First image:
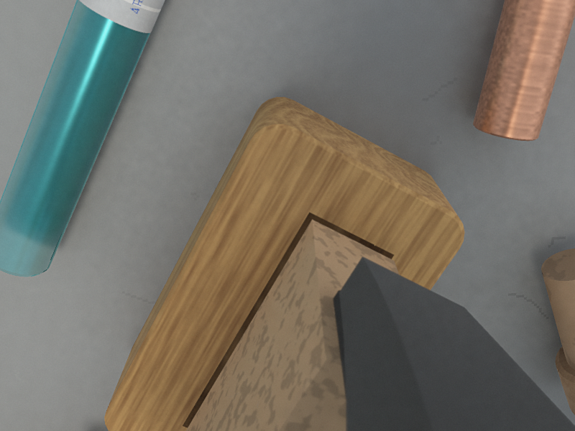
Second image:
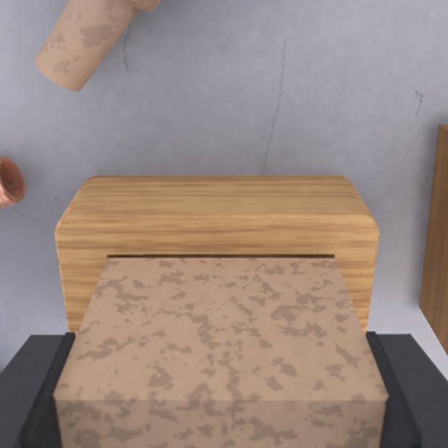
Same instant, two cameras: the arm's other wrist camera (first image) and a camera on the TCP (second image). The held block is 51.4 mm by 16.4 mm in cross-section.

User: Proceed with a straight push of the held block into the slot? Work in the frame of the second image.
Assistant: Yes. It's lined up and straight, so guide it straight in.
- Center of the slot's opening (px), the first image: (282, 345)
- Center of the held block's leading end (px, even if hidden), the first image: (283, 350)
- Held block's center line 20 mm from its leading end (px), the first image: (282, 422)
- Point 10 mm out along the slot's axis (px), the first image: (281, 378)
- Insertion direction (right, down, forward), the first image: [0.00, -0.37, 0.93]
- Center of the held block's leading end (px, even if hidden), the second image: (221, 287)
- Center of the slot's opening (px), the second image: (220, 285)
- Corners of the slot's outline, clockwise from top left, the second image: (106, 254), (335, 254), (329, 315), (113, 315)
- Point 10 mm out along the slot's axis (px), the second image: (220, 312)
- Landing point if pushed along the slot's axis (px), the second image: (221, 284)
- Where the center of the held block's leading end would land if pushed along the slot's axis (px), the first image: (283, 346)
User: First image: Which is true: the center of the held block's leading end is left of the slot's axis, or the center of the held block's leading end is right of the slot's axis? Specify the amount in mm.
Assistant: 0 mm
